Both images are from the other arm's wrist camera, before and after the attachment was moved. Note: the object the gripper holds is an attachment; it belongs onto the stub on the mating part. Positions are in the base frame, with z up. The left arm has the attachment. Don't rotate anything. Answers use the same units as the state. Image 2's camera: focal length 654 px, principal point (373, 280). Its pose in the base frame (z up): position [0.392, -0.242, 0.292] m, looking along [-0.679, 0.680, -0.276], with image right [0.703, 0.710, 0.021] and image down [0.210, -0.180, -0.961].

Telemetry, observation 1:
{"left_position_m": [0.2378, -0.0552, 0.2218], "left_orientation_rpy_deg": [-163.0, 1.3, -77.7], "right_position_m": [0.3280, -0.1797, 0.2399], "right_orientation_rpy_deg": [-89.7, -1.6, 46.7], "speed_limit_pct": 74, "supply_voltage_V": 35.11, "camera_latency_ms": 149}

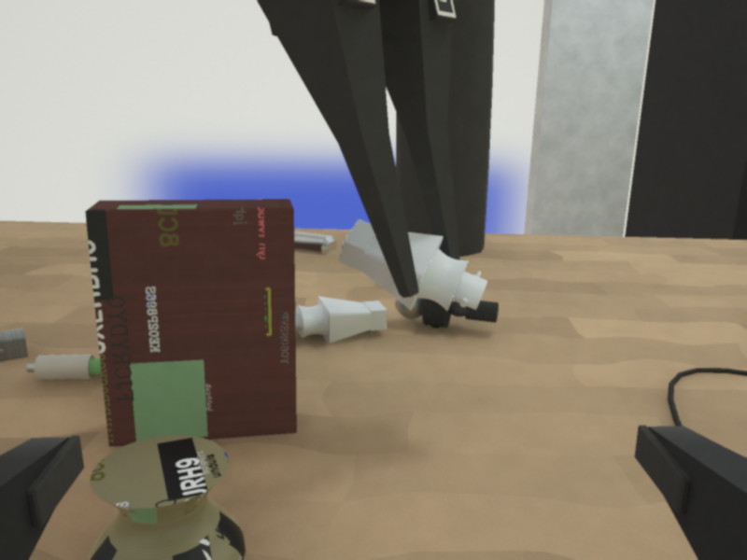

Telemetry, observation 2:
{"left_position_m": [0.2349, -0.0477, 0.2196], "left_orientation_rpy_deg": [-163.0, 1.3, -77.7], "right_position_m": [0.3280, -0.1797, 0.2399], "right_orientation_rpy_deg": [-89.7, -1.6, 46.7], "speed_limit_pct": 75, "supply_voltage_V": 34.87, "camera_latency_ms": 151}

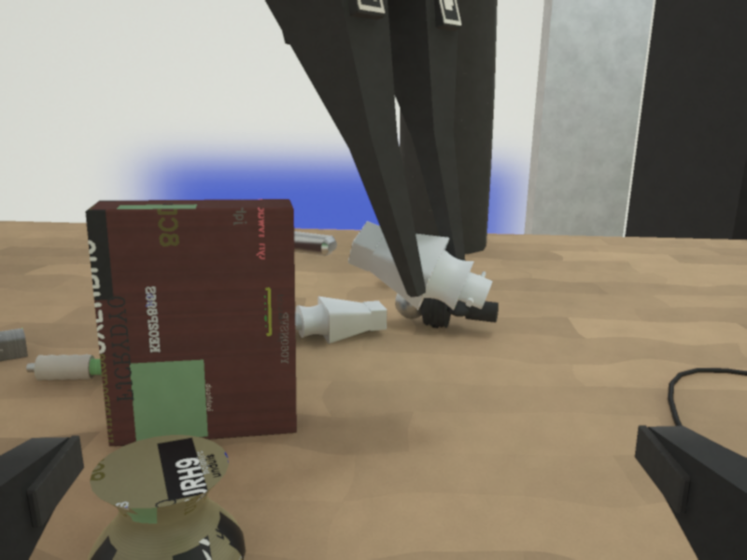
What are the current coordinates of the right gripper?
[0.3280, -0.1797, 0.2399]

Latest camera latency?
151 ms
